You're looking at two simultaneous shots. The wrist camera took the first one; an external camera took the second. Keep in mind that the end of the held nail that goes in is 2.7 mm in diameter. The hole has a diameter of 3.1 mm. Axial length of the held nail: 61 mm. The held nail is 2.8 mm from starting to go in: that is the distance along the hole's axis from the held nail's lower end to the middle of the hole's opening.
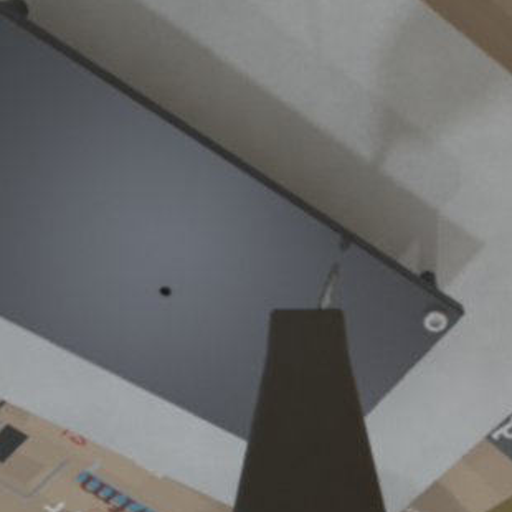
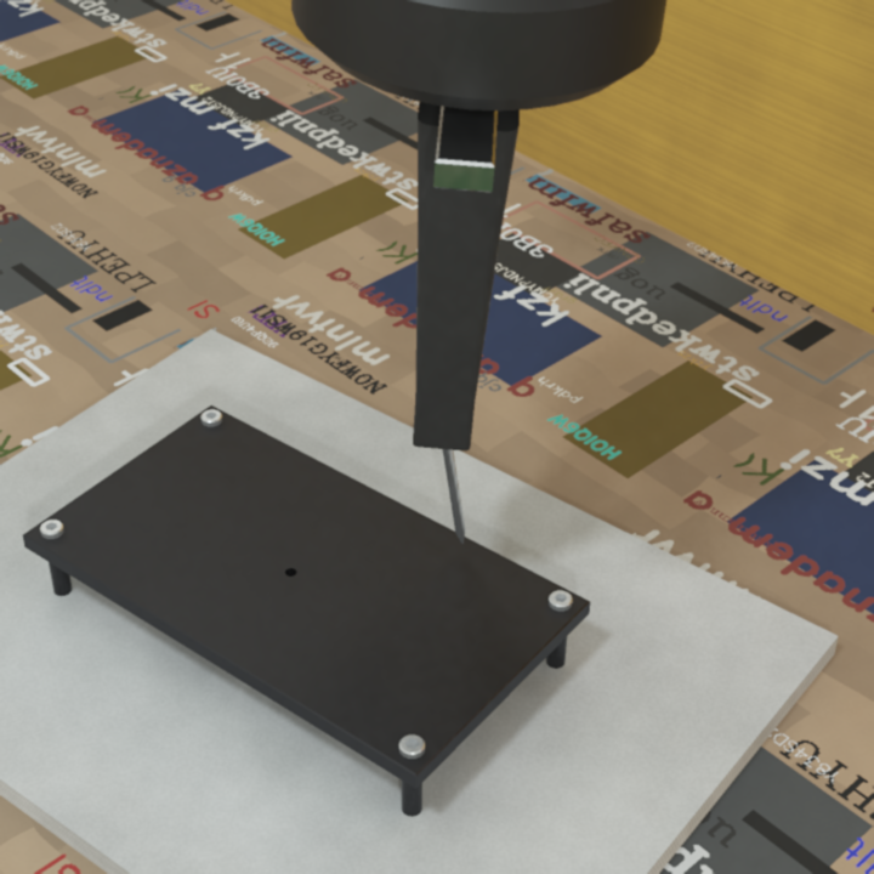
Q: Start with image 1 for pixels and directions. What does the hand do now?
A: Tilt the held nail's rear end 8° right, pivoting on its tip. Shift the held nail 3.93 cm left and 2.12 cm farther from the camera. Then guide it straight in.
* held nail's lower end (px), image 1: [337, 262]
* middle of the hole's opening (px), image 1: [165, 291]
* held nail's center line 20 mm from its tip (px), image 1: [324, 304]
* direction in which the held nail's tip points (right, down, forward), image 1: [0.15, -0.57, 0.81]
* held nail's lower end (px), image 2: [462, 543]
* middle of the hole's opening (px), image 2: [290, 572]
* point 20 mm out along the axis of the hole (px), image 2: [287, 513]
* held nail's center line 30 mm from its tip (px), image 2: [448, 452]
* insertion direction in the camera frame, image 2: [-0.01, 0.78, 0.63]
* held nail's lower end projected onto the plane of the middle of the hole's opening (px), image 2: [462, 551]
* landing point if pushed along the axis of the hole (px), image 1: [337, 256]
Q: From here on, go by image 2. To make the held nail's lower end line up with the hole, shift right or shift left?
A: left
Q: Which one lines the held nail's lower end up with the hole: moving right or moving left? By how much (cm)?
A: left, 4.41 cm
